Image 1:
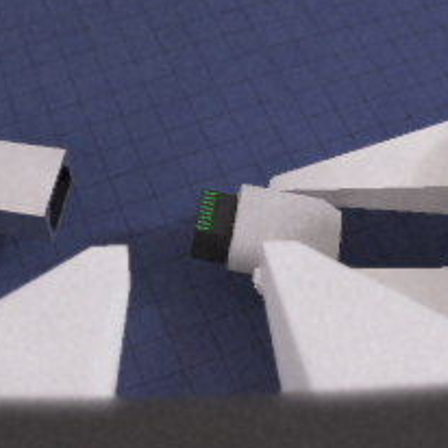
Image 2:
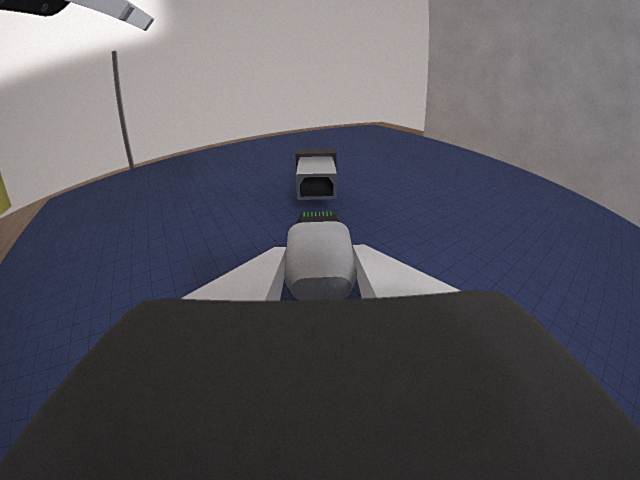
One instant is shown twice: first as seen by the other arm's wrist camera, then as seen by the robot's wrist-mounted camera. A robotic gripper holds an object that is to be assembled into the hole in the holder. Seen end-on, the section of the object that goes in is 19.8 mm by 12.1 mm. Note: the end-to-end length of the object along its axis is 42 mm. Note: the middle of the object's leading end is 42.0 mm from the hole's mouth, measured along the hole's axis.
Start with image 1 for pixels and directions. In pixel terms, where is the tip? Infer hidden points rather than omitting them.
(197, 219)

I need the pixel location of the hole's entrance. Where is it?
(59, 196)

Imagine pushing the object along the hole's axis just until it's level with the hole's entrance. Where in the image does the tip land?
(60, 198)

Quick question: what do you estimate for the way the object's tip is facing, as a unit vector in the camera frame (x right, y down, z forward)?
[-0.98, -0.19, 0.02]

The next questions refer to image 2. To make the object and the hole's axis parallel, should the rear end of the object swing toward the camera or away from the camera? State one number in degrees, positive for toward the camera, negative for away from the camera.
5

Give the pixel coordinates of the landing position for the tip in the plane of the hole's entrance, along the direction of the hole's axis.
(316, 188)

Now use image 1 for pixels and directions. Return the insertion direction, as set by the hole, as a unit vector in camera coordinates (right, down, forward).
[-0.98, -0.15, 0.11]

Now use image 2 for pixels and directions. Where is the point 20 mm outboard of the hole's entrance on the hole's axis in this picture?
(317, 200)

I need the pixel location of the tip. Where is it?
(317, 222)

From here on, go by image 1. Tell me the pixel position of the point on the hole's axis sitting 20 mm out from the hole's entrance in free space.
(123, 205)

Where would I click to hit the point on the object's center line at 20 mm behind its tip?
(264, 231)

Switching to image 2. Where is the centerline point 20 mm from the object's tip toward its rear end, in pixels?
(319, 250)

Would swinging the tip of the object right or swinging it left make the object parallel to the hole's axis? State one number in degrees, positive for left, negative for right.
-1

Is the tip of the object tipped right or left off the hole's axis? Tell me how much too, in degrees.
left, 1 degree

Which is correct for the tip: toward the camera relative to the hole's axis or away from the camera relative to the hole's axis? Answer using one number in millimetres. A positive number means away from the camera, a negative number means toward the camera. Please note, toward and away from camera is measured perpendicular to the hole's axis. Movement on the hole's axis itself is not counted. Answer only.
1.3

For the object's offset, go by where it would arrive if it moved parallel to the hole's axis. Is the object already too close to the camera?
No

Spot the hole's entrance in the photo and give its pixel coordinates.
(316, 186)

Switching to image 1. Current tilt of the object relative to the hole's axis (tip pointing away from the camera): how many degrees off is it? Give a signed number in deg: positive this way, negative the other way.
-5

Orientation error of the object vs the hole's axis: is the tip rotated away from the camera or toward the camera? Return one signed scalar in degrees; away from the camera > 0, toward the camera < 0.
-5

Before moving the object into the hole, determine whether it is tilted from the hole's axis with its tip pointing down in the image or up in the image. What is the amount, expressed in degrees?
up, 2 degrees
